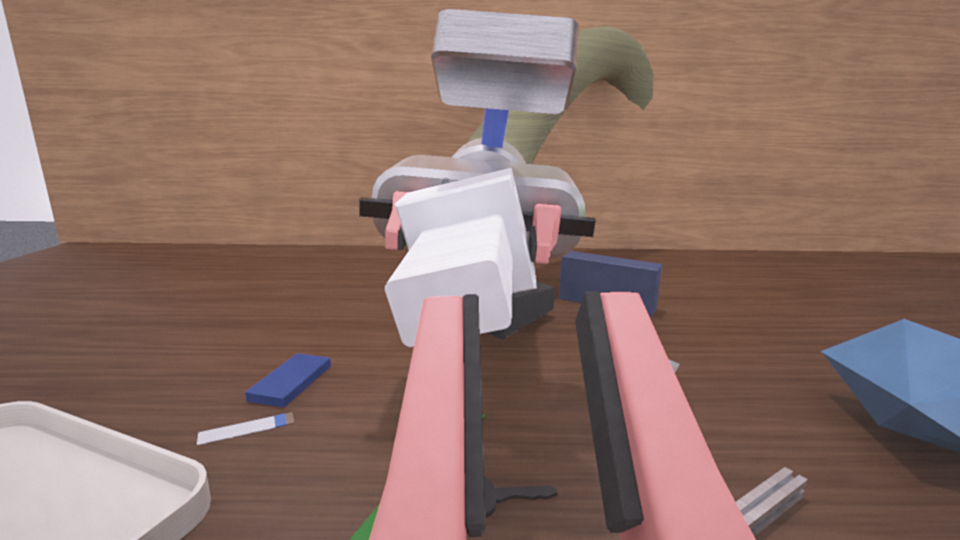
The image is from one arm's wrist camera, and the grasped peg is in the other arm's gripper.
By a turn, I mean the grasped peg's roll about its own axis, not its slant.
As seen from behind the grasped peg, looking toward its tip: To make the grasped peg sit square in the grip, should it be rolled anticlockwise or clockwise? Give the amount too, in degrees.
anticlockwise, 18 degrees

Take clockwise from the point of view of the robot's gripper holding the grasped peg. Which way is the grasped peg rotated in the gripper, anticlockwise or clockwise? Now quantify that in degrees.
clockwise, 18 degrees
